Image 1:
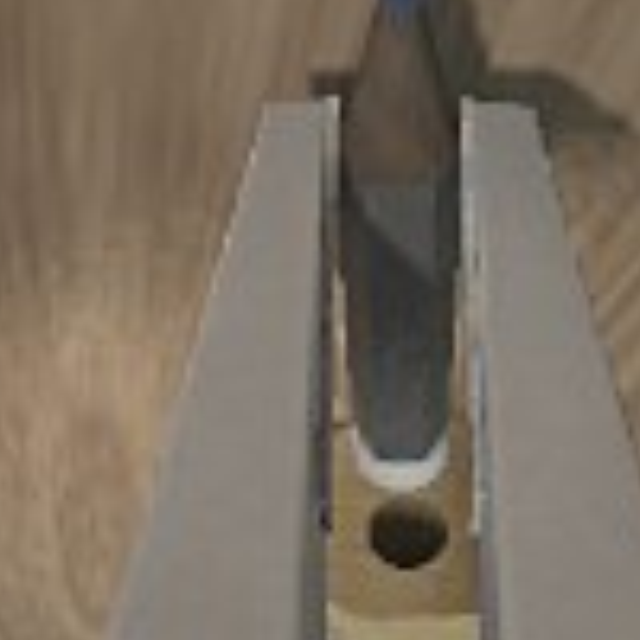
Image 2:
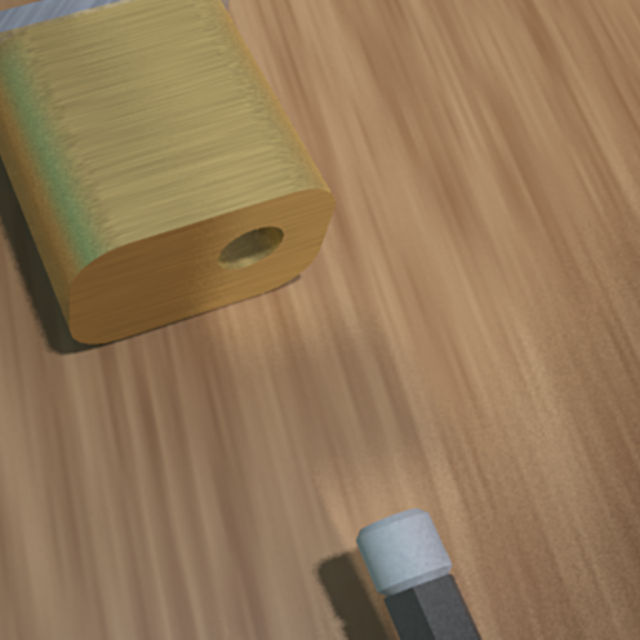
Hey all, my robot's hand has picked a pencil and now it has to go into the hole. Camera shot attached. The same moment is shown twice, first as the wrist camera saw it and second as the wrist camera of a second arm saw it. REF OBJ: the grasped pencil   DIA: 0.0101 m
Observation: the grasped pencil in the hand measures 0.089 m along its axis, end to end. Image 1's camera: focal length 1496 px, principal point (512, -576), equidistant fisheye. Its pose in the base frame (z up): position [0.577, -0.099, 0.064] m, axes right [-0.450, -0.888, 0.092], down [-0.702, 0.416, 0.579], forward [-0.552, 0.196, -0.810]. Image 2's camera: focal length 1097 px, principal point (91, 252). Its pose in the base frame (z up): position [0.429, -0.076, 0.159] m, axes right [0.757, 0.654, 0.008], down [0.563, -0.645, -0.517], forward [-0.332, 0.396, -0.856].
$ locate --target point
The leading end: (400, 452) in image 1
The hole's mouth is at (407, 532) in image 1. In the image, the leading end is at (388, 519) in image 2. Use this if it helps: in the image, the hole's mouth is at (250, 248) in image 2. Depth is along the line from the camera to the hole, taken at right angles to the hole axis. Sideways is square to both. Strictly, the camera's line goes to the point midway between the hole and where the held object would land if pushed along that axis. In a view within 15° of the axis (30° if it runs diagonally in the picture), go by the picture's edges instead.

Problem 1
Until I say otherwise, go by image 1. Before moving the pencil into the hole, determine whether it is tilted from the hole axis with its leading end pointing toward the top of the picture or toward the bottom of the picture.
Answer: down

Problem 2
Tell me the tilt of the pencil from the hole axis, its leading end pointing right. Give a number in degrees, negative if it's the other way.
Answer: -1
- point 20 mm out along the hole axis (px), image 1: (404, 500)
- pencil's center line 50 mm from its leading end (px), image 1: (399, 239)
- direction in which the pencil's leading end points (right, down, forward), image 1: [-0.05, 0.87, 0.48]
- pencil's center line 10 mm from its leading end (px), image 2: (421, 594)
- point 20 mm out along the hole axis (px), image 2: (308, 361)
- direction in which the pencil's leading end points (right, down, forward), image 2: [-0.32, -0.86, 0.39]
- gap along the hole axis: 44.2 mm
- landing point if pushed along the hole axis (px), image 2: (249, 248)
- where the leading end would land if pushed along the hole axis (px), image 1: (408, 532)

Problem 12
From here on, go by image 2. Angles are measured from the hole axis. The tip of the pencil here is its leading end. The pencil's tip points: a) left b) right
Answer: b

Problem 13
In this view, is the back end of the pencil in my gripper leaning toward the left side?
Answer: Yes
